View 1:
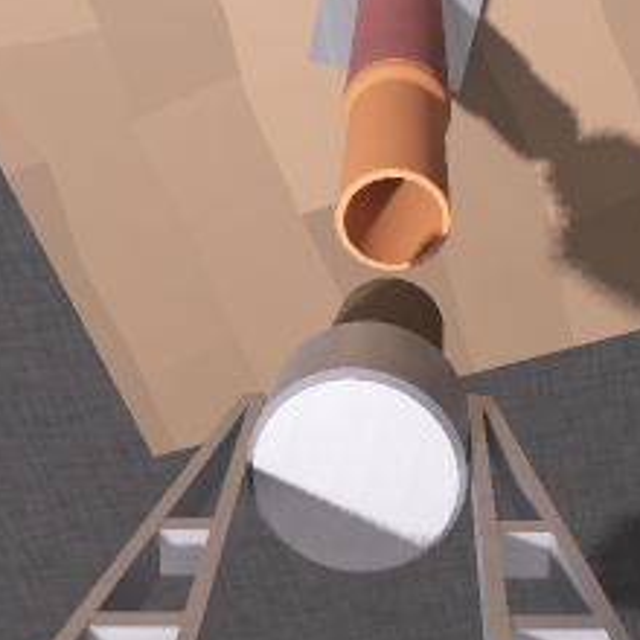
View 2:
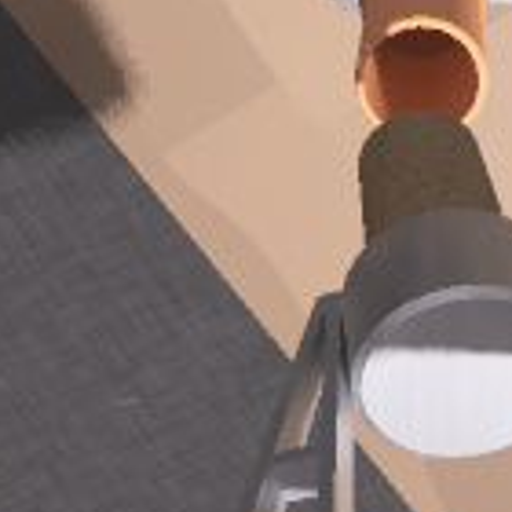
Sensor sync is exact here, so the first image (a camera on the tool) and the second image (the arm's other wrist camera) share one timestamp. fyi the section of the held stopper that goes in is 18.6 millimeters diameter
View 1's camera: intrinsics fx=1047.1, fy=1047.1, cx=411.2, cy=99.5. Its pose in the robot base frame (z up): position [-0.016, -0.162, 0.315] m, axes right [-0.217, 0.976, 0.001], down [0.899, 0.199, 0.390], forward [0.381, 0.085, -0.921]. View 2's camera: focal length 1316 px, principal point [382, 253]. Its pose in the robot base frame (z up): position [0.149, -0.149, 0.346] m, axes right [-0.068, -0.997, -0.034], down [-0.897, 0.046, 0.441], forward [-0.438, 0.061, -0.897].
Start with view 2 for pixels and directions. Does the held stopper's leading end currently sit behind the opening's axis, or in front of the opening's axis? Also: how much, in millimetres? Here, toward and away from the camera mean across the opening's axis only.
0.0 mm
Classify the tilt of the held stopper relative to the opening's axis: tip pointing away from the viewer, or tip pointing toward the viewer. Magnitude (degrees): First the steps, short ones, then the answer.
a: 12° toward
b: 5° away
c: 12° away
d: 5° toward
If it were straight, the held stopper would be seen about 22° from end-on
It's seen about 34° from end-on
Its rear end leans 34 - 22 = 12° away from the viewer, so its tip points toward the viewer
Answer: a
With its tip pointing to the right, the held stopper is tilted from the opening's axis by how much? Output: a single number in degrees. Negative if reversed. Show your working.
Tip at [419, 162]
30 mm back along its center line: [449, 300]
If it were straight, that would be at [416, 259]
The difference has a component of 34.2 px to the right
At about 8.41 px/mm, that's 34.2 / 8.41 = 4.1 mm
Its rear end leans asin(4.1 / 30) = 8° that way, so its tip points to the left
Answer: -8
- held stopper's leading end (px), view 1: [390, 329]
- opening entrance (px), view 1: [393, 221]
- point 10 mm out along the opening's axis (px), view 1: [392, 249]
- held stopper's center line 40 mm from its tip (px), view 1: [359, 458]
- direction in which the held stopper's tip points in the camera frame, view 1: [0.07, -0.17, 0.98]
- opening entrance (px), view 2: [421, 82]
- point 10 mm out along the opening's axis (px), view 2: [420, 103]
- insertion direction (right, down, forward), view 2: [0.03, -0.44, 0.90]
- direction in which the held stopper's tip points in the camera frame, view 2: [-0.10, -0.61, 0.79]
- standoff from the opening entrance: 34.0 mm
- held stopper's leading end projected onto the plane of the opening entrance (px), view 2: [421, 82]
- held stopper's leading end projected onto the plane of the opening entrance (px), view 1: [393, 221]
